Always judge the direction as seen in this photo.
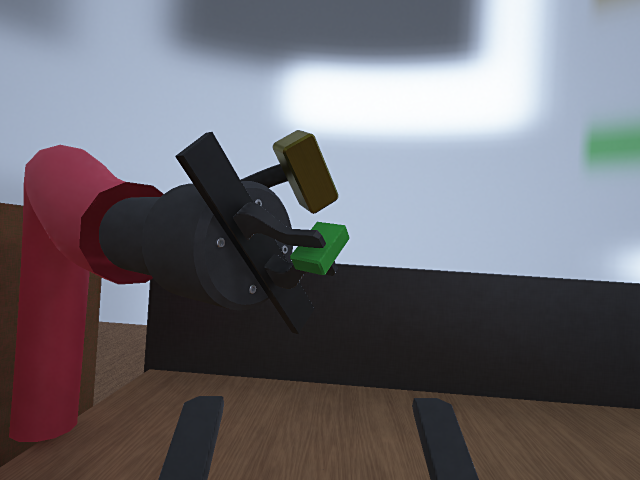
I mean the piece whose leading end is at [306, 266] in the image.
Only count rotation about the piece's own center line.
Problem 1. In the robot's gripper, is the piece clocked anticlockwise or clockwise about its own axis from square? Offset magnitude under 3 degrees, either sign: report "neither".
Clockwise

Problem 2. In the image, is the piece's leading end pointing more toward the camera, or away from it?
Toward

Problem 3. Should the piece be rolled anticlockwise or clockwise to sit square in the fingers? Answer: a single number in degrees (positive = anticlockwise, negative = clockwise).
5
